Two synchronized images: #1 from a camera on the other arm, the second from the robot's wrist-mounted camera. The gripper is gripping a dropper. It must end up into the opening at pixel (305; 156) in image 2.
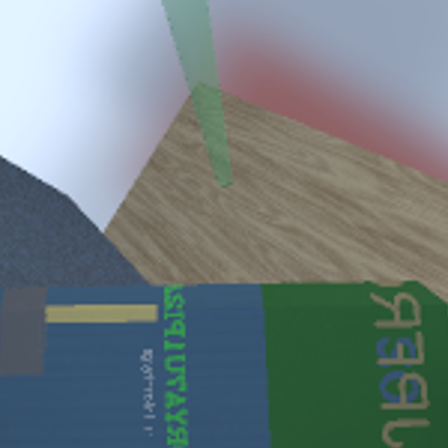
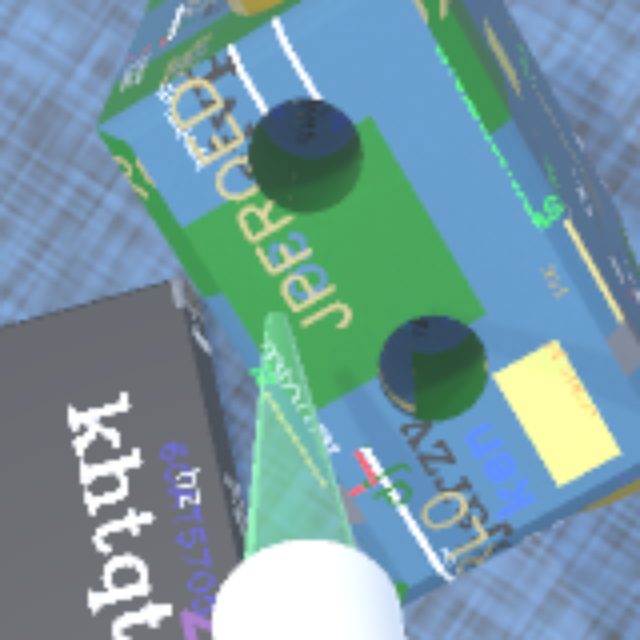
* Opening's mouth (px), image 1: [307, 283]
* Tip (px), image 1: [225, 185]
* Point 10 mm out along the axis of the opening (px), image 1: [301, 189]
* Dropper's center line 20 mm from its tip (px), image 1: [190, 26]
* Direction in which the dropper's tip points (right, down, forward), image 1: [0.19, 0.94, -0.29]
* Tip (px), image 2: [276, 321]
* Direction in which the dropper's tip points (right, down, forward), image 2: [-0.08, -0.60, 0.80]
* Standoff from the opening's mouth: 11 mm
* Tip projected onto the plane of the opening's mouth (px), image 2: [281, 281]
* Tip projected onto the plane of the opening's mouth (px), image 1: [229, 285]
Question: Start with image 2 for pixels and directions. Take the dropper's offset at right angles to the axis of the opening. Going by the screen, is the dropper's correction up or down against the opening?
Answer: The correction is up on the screen.
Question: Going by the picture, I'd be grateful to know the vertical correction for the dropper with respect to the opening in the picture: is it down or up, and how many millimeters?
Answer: Up, 10 mm
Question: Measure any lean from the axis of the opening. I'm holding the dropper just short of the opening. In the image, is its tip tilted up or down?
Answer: Up
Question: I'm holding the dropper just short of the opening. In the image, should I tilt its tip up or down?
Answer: Down
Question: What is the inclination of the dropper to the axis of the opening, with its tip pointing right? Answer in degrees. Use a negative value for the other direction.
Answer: -4
